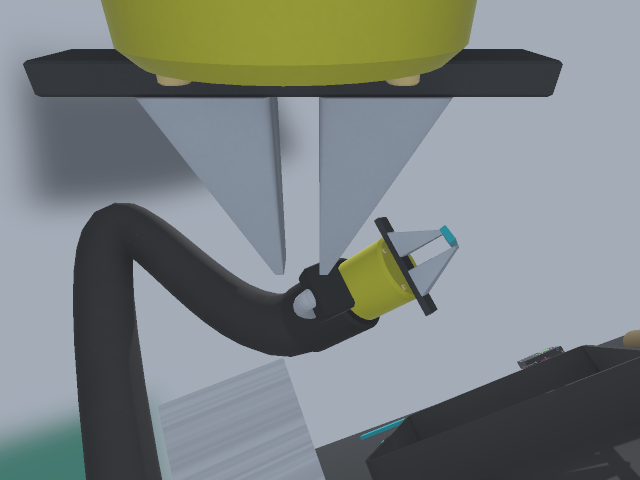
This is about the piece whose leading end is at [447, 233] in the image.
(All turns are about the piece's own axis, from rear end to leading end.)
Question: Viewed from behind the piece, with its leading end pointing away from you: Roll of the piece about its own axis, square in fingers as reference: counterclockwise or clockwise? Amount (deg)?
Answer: Clockwise, 7°
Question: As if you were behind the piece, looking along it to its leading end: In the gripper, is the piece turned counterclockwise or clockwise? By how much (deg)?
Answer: Clockwise, 7°
